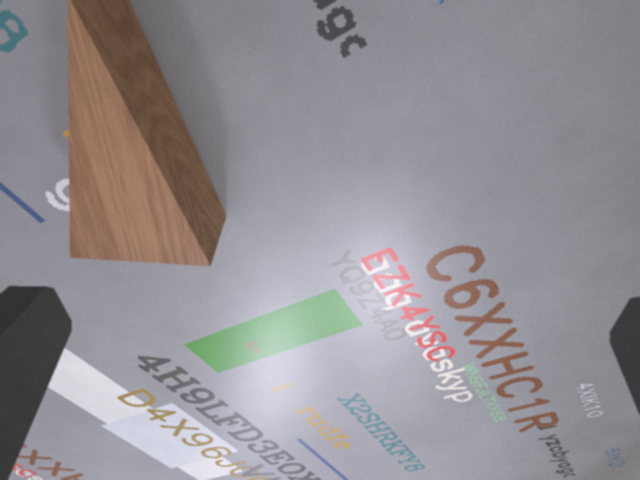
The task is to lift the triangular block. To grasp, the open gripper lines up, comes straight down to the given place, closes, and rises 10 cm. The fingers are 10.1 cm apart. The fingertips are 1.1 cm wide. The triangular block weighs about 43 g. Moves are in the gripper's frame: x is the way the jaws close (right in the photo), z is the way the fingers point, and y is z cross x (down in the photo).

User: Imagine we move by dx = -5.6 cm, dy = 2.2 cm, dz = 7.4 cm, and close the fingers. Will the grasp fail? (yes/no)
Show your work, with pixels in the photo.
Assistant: Open fingertips: (27, 184) and (320, 186)
Their height above the table: 2.4 cm
Way in: clear.
The fingers overlap it by 0.7 cm from their tips.
Width at the pads: 3.9 cm
Once gripped, the pads press on it about 15° from head-on.
Weight: about 43 g
Center of mass: (138, 170), 0.1 cm horizontally from the middle of where it's gripped
The pads can hold that.
Answer: no
